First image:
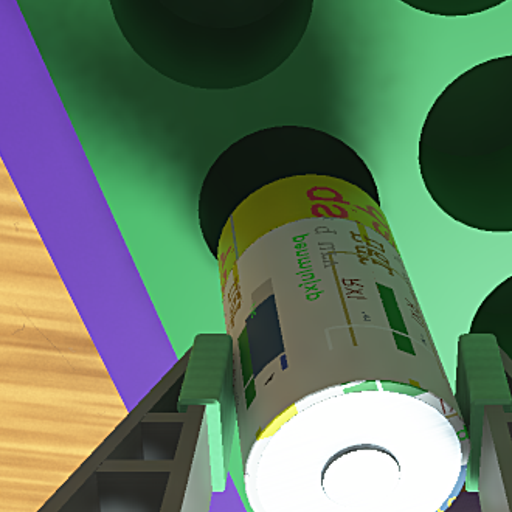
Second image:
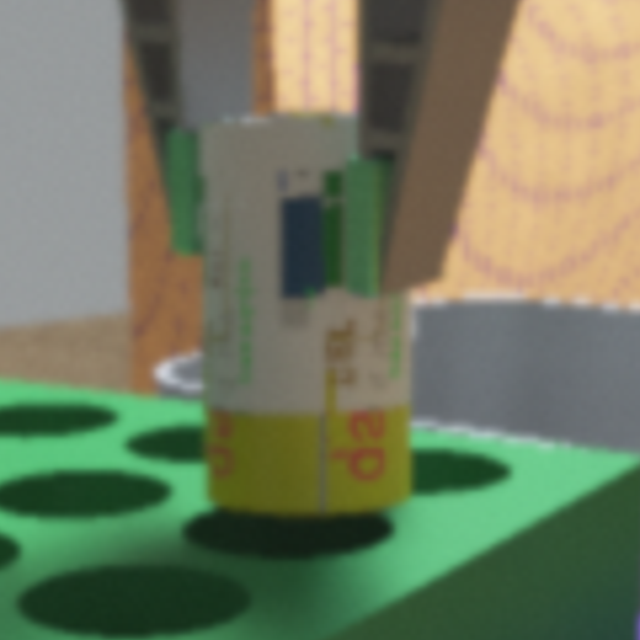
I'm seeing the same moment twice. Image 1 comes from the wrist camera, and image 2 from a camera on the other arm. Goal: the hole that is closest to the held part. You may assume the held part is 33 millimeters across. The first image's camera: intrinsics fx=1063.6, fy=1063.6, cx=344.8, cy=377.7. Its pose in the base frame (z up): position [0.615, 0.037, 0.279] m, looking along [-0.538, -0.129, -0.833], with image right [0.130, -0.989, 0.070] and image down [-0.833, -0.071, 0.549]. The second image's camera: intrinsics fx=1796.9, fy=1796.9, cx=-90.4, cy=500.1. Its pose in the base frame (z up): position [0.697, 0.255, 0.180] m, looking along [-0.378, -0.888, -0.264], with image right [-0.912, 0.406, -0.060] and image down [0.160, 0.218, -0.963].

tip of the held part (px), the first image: (305, 253)
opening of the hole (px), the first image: (289, 213)
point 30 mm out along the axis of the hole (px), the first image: (294, 290)
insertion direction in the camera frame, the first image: [-0.07, -0.55, 0.83]
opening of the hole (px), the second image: (286, 528)
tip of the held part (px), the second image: (307, 498)
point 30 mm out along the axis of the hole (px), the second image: (286, 344)
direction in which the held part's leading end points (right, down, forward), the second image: [0.04, 0.99, 0.15]
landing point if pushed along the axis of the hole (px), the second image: (307, 516)
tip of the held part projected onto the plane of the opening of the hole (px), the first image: (305, 246)
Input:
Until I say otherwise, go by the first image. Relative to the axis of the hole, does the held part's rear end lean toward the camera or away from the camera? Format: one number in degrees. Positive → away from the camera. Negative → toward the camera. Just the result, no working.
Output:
5
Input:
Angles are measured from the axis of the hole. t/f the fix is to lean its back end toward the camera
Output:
true
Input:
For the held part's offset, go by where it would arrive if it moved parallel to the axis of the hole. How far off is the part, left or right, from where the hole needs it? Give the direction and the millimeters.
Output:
2.4 mm right
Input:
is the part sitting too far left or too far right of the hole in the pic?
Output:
too far right
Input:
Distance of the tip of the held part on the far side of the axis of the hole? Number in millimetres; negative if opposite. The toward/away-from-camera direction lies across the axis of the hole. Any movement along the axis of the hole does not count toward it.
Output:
7.1
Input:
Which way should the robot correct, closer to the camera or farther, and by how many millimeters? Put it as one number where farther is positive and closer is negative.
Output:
-7.1 mm
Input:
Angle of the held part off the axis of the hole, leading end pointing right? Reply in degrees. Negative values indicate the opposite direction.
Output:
-5
